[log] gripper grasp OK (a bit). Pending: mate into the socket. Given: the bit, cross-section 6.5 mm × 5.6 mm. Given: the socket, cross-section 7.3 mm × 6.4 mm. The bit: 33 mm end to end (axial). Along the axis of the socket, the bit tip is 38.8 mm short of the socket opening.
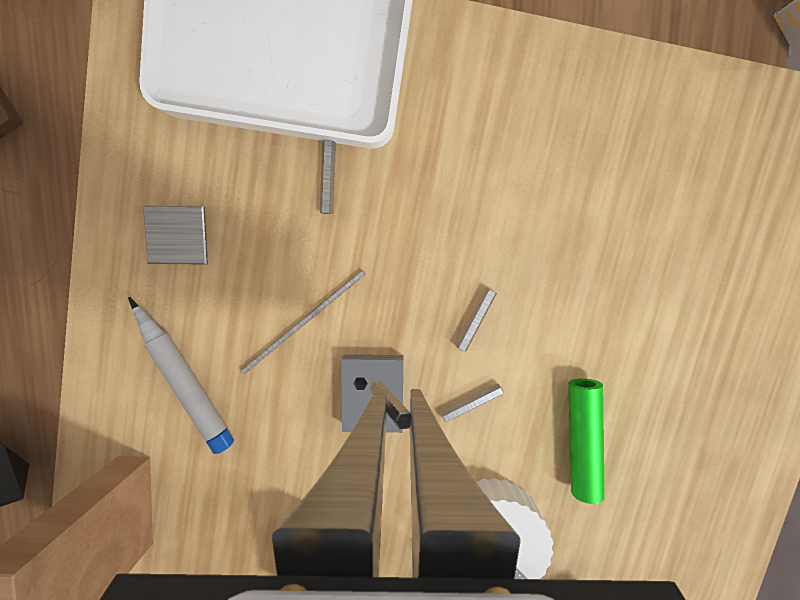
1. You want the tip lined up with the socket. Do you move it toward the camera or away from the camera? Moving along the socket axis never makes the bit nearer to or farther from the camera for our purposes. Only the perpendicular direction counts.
away
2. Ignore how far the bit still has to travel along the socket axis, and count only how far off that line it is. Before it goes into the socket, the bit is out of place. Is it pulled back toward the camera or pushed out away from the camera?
Pulled back
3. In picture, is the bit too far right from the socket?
Yes
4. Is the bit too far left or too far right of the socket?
right
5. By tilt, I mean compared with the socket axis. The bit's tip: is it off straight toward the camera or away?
Away, by 6°.
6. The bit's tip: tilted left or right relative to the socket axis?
left
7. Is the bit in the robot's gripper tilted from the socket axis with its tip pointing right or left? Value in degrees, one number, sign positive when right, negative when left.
-18
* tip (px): [376, 388]
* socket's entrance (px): [360, 383]
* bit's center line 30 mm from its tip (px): [401, 417]
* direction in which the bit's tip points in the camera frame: [-0.32, -0.11, 0.94]
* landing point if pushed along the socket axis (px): [381, 359]
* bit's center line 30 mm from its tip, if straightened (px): [371, 421]
